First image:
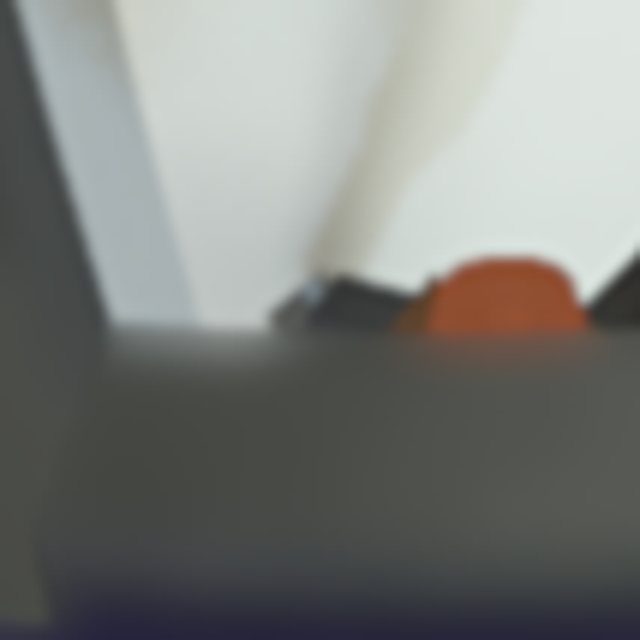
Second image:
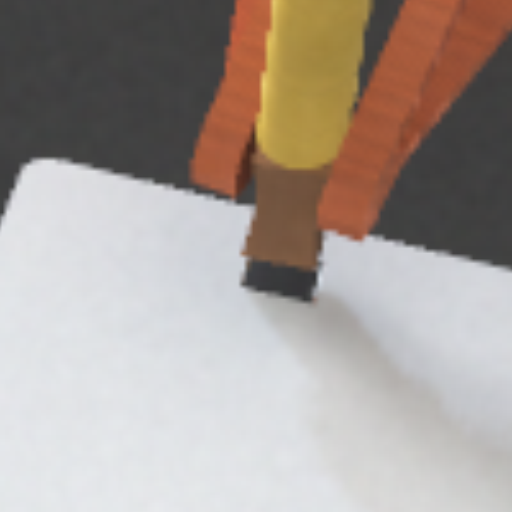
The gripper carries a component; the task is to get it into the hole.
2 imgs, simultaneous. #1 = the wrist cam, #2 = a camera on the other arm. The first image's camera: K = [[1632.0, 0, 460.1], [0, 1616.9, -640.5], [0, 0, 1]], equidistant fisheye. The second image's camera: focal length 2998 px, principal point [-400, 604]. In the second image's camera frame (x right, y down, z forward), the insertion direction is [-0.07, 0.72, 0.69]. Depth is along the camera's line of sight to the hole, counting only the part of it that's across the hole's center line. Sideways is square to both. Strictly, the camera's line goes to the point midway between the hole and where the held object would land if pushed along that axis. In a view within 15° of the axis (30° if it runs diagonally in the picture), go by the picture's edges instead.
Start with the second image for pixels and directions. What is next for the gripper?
Swing the component's tail end 5° to the right and 14° away from the viewer, pivoting on its leading end. Move the component 0.0013 m away from the viewer. Then slide it straight in.

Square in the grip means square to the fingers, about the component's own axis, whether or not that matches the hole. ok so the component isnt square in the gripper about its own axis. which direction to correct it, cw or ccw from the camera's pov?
cw
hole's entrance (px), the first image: [302, 321]
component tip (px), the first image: [323, 318]
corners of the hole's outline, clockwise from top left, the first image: [267, 315], [323, 271], [336, 327], [282, 371]
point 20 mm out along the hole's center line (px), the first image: [503, 411]
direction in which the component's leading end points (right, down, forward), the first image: [-0.92, -0.04, 0.39]
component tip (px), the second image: [282, 272]
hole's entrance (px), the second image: [283, 274]
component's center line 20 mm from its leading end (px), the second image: [303, 127]
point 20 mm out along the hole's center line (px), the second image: [332, 98]
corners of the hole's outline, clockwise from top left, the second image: [254, 246], [322, 263], [312, 302], [243, 285]
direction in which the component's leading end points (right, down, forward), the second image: [0.09, 0.56, 0.82]
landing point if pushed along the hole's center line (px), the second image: [280, 281]
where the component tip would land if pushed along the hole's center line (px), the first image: [313, 313]
